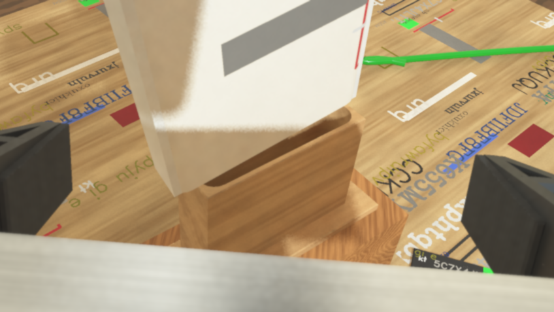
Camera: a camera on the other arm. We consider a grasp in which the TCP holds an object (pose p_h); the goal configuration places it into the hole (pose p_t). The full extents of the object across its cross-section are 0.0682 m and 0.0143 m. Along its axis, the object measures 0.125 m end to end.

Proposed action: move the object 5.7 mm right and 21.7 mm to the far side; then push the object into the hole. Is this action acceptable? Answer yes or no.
No. Swing the object's top 3° right and 13° to the far side, pivoting on its lower end. Twist it 4° counterclockwise, as seen from its top. Then make that move, and guide it straight in.
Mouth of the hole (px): x=275, y=140
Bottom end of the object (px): x=259, y=130
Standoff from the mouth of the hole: 23.2 mm
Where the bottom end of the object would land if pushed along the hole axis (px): x=255, y=181
